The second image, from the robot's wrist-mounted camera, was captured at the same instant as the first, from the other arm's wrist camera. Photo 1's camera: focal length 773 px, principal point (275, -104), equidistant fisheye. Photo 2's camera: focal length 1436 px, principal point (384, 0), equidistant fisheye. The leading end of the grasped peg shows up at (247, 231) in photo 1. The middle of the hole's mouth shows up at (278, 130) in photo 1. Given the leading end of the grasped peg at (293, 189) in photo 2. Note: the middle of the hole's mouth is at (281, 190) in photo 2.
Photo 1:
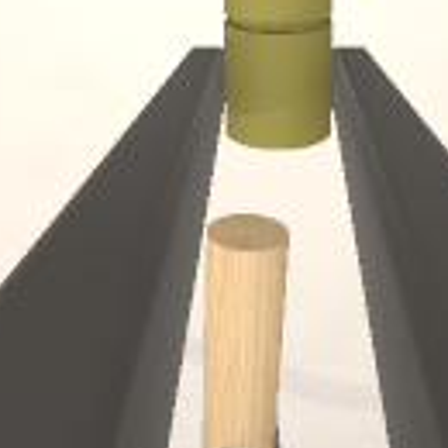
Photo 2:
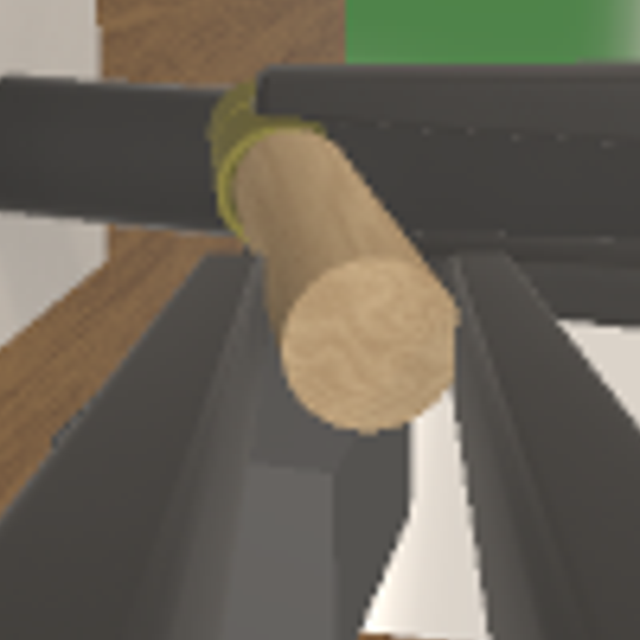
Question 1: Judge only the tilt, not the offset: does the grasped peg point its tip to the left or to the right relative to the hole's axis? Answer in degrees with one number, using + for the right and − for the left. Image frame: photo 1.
3
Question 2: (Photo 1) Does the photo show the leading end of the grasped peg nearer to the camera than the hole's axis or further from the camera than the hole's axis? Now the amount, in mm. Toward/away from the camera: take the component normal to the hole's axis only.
further, 1 mm
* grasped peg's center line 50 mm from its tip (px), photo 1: (239, 410)
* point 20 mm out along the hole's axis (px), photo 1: (278, 219)
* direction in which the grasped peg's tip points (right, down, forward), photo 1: [0.05, -1.00, -0.05]
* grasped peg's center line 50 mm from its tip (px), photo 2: (341, 282)
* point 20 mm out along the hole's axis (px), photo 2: (292, 225)
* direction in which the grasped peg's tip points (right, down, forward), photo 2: [-0.16, -0.07, 0.98]
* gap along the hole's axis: 23 mm
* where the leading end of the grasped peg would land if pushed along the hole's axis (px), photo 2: (281, 151)
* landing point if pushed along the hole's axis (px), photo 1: (246, 129)
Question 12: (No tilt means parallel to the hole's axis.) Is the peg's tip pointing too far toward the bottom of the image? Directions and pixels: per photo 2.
Yes
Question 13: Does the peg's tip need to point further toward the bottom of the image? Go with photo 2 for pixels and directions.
No
